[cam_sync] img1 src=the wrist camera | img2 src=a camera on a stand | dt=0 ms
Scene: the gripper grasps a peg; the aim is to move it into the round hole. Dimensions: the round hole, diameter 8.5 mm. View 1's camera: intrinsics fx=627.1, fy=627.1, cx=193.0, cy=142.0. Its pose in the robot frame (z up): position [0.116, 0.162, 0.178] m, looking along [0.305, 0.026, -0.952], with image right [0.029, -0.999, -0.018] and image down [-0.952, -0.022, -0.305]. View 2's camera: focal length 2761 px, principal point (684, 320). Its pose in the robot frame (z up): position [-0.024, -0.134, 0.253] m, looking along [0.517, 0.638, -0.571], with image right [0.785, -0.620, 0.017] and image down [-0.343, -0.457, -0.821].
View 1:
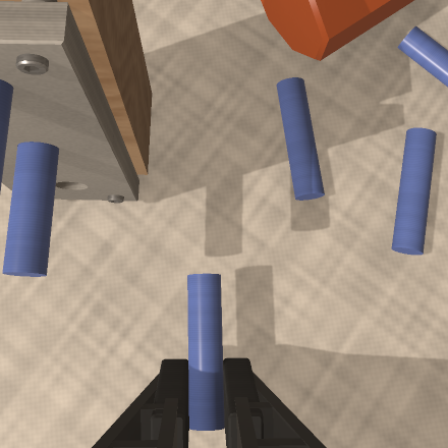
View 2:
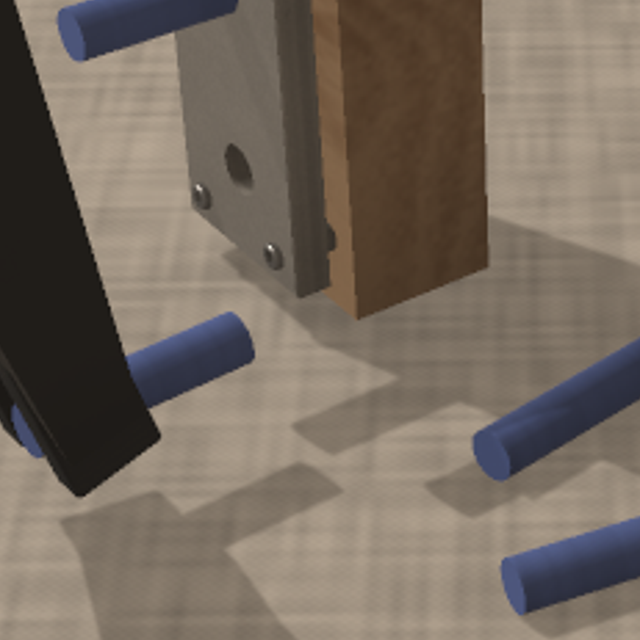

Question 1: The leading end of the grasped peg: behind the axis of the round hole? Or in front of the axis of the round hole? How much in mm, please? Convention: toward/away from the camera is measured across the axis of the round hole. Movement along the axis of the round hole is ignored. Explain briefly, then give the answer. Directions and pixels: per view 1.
View 1: tip at (204, 275), round hole at (70, 186)
View 2: tip at (238, 337), round hole at (239, 169)
Let g be the gap along the axis, d the offset away from view 1's camera, and s the offset to the right in view 1
s ≈ 34.5 mm
In view 1 it looks 19.5 mm out along the axis: 0.97 g + 0.23 d - 0.02 s = 19.5
In view 2 it looks 23.0 mm across the axis (down is positive): 0.75 d + 0.66 s = 23.0
Solving: g = 20.7 mm, d = 0.3 mm
Answer: 0.3 mm behind

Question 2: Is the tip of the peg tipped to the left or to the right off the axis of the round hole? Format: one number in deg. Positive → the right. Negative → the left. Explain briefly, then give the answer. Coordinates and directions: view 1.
Tip at (204, 275)
30 mm back along its center line: (206, 405)
If it were straight, that would be at (201, 405)
The difference has a component of 5.6 px to the right
At about 4.25 px/mm, that's 5.6 / 4.25 = 1.3 mm
Its back end leans asin(1.3 / 30) = 2° that way, so its tip points to the left
Answer: -2

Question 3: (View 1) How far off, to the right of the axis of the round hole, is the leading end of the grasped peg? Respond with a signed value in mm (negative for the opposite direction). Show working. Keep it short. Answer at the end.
Tip at (204, 275), round hole at (70, 186)
Gap along the axis ≈ 20.8 mm
Pushed straight in, it lands at (206, 193)
Its miss has a component of 135.4 px to the right
Scale that way ≈ 3.92 px/mm
Offset = 135.4 / 3.92 = 34.5 mm
Answer: 34.5
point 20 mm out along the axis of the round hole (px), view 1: (63, 265)
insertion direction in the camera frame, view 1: [0.03, -0.95, 0.30]
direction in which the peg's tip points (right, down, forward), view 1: [-0.01, -0.96, 0.29]
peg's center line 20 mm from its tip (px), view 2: (119, 390)
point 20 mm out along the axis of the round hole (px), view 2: (125, 210)
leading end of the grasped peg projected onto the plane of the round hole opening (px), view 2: (359, 289)

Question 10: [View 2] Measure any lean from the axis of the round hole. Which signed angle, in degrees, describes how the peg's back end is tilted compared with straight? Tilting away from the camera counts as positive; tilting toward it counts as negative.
-2°

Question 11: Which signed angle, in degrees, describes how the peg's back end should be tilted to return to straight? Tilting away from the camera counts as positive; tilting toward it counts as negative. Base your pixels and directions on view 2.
+2°
